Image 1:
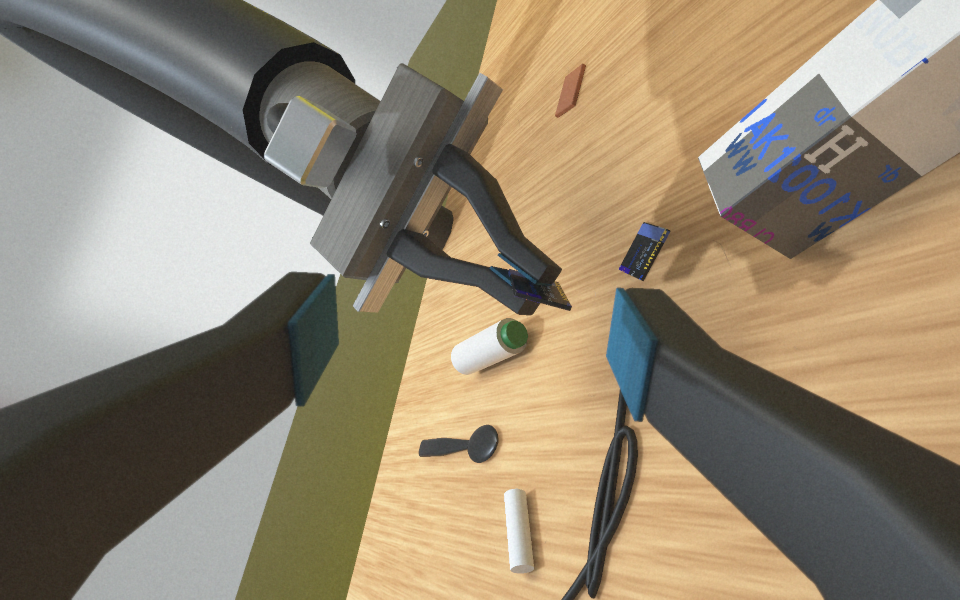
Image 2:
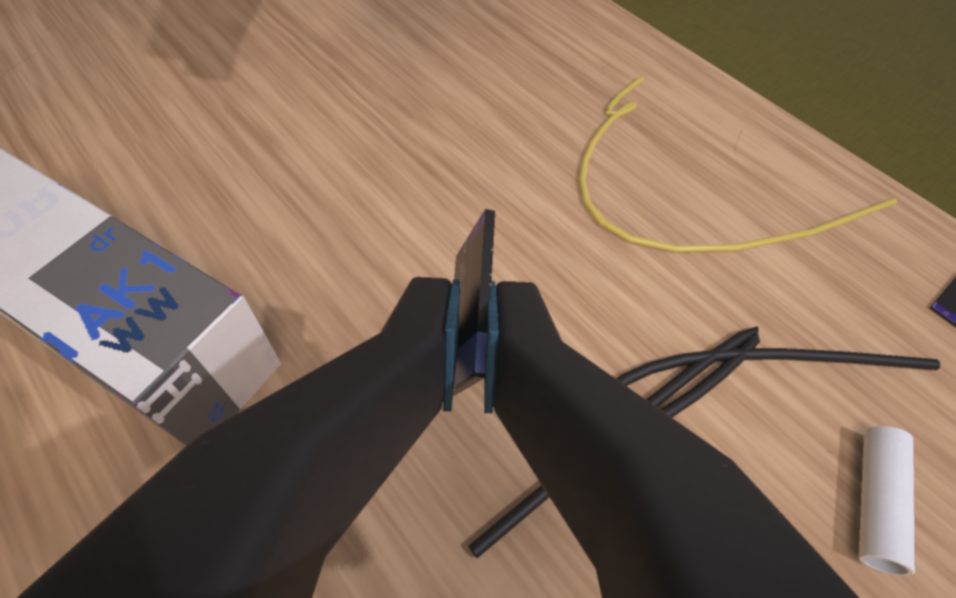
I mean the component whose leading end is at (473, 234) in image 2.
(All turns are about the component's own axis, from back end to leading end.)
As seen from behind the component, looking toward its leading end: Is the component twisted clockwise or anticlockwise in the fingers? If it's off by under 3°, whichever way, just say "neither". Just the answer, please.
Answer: Clockwise
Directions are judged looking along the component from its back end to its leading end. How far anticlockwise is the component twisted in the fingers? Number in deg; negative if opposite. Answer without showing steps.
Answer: -14.1
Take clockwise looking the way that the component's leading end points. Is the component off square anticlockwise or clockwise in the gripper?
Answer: Clockwise
